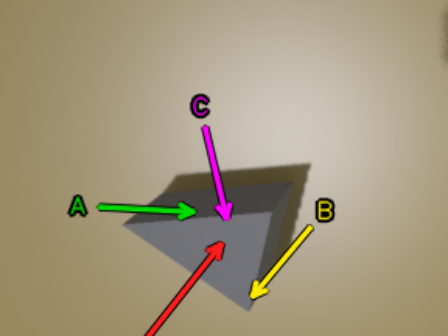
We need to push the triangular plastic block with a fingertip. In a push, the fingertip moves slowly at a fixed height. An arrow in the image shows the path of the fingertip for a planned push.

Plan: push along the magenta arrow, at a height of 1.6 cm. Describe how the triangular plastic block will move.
It slides along with almost no turn.
